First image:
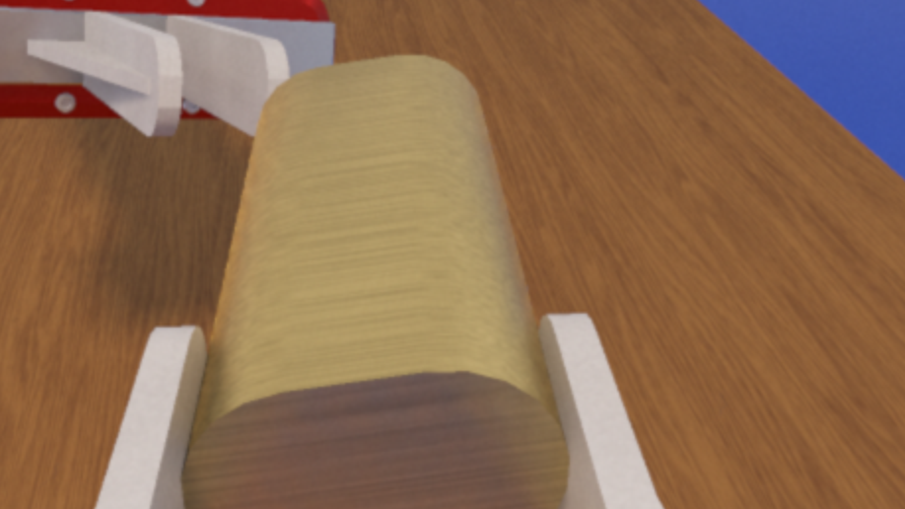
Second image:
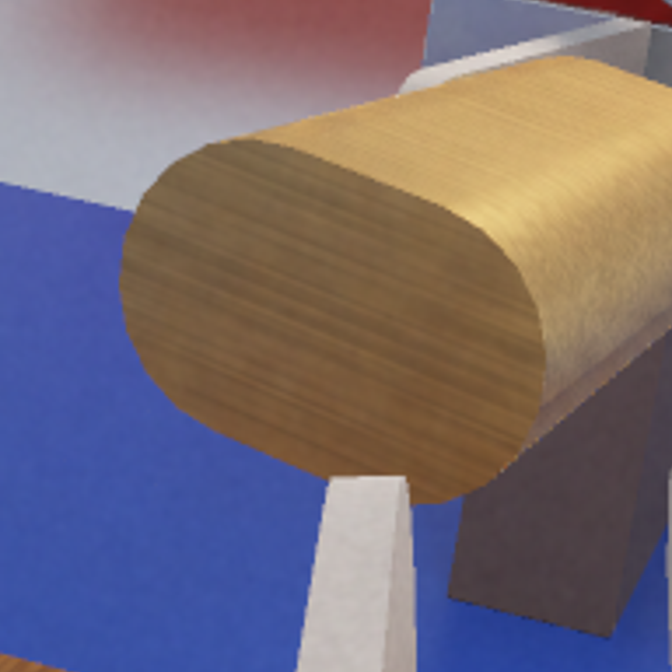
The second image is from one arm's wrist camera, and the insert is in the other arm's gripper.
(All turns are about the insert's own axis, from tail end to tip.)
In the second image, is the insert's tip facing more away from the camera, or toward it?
Toward
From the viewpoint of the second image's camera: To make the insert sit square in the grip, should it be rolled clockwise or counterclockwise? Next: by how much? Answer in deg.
Counterclockwise, 8°
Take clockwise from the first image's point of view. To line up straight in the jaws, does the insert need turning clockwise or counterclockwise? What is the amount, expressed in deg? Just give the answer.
Clockwise, 8°
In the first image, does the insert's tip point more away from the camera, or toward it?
Away
